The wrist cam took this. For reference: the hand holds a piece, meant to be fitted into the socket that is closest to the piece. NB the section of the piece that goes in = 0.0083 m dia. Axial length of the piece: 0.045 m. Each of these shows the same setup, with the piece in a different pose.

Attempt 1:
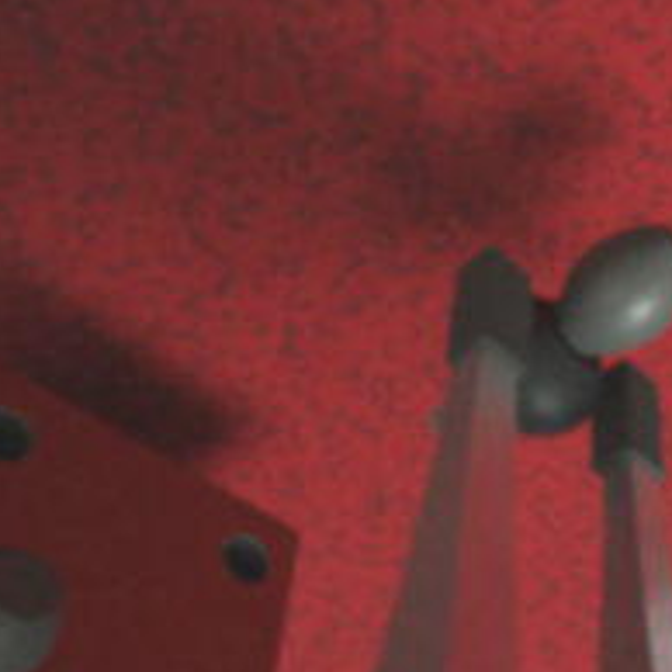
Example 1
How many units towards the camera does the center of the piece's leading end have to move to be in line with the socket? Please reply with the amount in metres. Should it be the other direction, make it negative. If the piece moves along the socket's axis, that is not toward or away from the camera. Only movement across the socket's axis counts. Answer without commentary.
0.0002

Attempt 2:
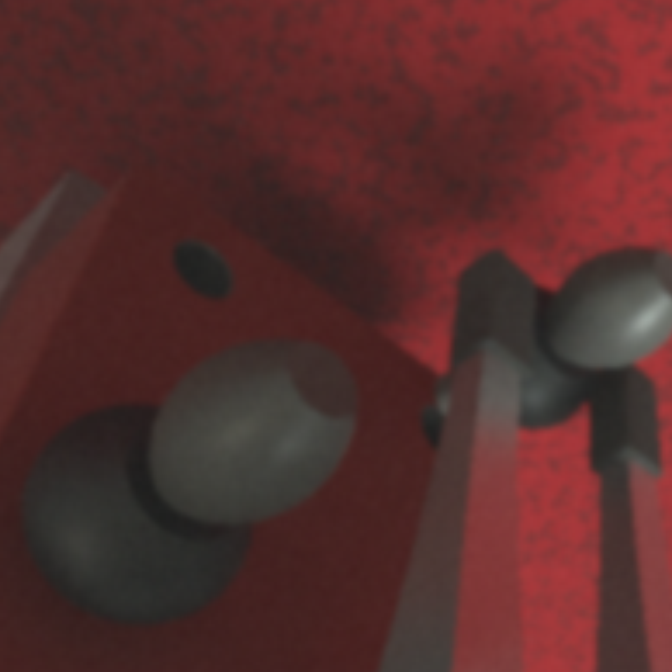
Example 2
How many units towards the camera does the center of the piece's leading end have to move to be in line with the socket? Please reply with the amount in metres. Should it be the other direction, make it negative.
0.0034

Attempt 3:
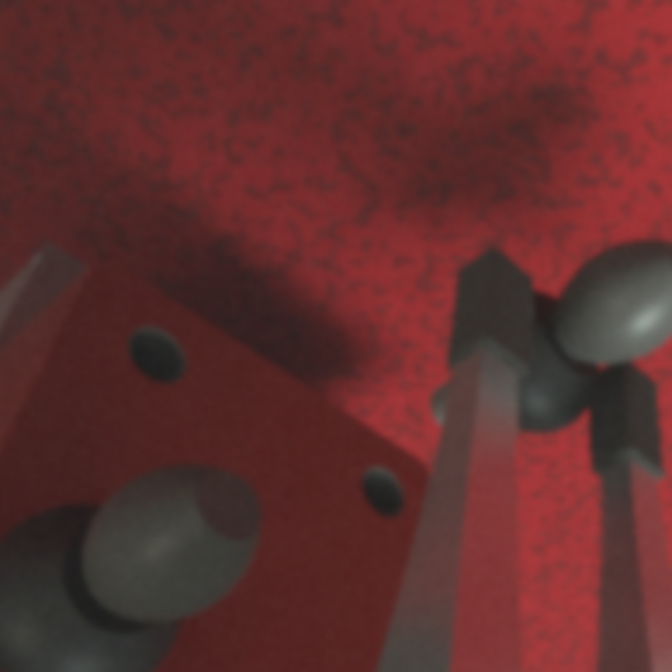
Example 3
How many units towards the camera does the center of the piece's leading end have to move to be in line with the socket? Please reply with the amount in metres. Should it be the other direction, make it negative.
-0.0046

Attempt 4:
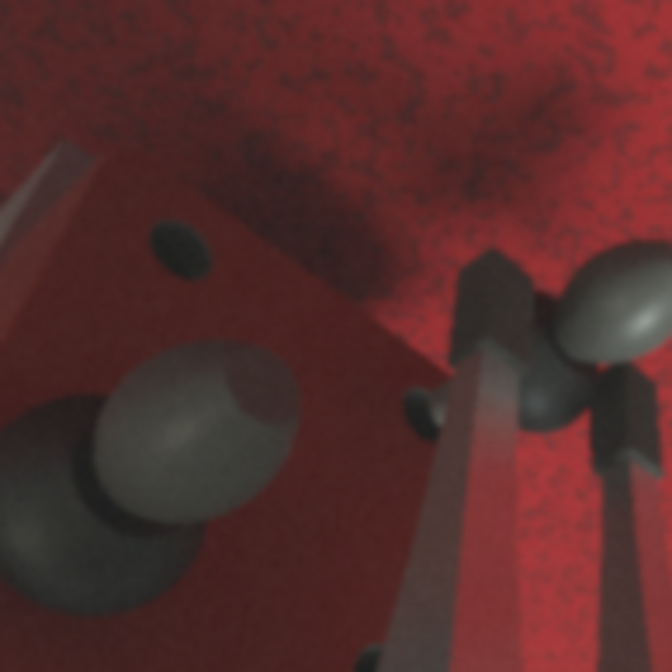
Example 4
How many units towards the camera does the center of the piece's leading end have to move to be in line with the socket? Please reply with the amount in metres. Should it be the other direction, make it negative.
0.0008

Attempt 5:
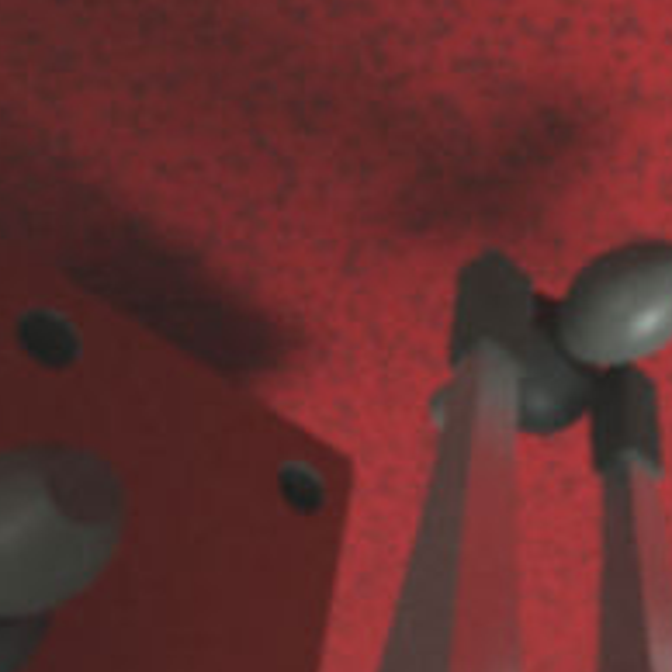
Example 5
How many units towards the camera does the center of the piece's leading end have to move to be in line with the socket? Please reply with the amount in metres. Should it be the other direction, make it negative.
0.0061
